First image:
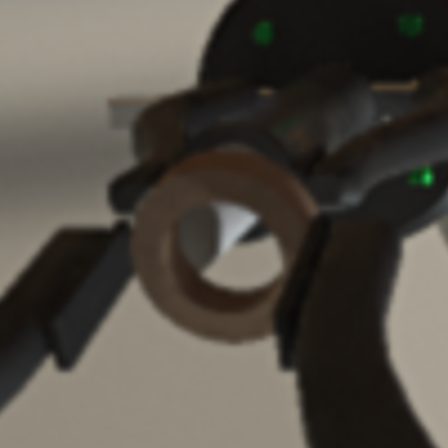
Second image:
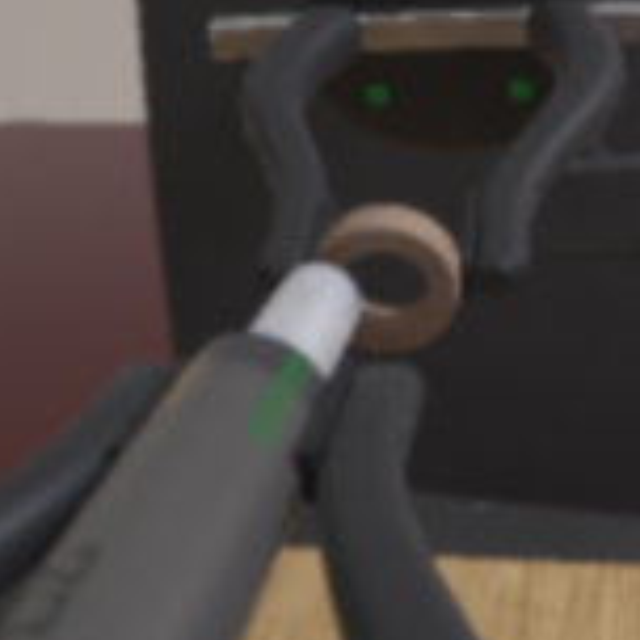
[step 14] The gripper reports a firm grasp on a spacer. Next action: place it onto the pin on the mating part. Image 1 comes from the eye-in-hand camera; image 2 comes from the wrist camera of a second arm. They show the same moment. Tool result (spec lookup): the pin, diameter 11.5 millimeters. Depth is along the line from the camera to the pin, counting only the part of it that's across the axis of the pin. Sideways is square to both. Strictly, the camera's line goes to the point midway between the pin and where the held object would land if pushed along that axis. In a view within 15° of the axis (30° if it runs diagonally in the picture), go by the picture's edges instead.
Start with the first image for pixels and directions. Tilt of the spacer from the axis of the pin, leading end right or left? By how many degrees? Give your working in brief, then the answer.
Leading end at (234, 235)
10 mm back along its center line: (213, 274)
If it were straight, that would be at (214, 256)
The difference has a component of 2.6 px left
At about 9.05 px/mm, that's 2.6 / 9.05 = 0.3 mm
Its rear end leans asin(0.3 / 10) = 2° that way, so its leading end points right
So: Right, 2 degrees

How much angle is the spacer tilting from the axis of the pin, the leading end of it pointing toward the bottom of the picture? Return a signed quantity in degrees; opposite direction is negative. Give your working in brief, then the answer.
Leading end at (234, 235)
10 mm back along its center line: (213, 274)
If it were straight, that would be at (214, 256)
The difference has a component of 19.2 px toward the bottom of the picture
At about 9.19 px/mm, that's 19.2 / 9.19 = 2.1 mm
Its rear end leans asin(2.1 / 10) = 12° that way, so its leading end points toward the top of the picture
So: -12

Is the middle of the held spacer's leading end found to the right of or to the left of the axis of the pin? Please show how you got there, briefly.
Leading end at (234, 235), pin at (176, 231)
Gap along the axis ≈ 4.9 mm
Pushed straight on, it lands at (243, 227)
Its miss has a component of 67.6 px right
Scale that way ≈ 8.15 px/mm
Offset = 67.6 / 8.15 = 8.3 mm
So: Right
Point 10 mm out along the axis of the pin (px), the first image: (153, 250)
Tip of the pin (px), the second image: (319, 303)
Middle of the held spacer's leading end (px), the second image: (383, 292)
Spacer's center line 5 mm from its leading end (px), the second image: (387, 274)
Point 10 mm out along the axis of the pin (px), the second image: (333, 279)
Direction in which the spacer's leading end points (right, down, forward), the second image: [0.06, 0.53, -0.84]
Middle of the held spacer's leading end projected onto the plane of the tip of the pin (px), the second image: (377, 304)
